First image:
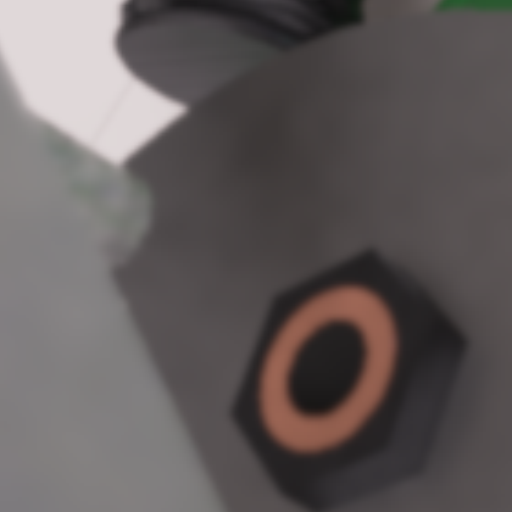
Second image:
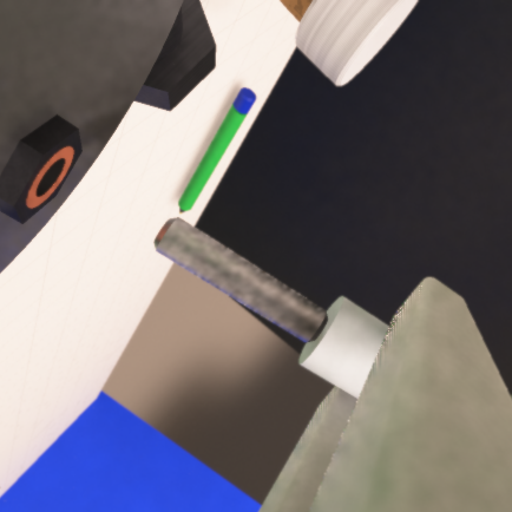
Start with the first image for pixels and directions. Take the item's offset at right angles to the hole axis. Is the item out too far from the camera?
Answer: Yes
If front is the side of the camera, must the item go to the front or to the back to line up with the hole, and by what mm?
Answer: To the front, 1.6 mm.
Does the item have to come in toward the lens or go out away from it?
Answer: in
